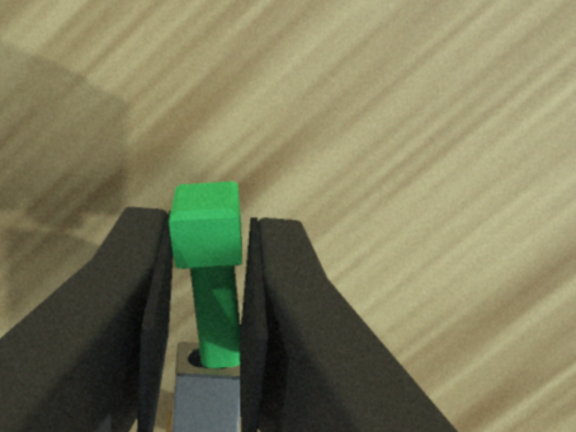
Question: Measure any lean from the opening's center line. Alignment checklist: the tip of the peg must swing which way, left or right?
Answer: left
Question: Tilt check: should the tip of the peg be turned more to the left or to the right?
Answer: left
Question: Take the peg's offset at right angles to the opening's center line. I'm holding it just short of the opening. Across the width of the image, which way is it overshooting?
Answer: To the right.
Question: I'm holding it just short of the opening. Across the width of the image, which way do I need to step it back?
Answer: To the left.
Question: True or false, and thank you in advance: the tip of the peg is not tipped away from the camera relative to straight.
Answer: False
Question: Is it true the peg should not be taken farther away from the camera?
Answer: No
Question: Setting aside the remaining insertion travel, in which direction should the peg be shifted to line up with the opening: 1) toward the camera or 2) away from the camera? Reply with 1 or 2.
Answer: 2
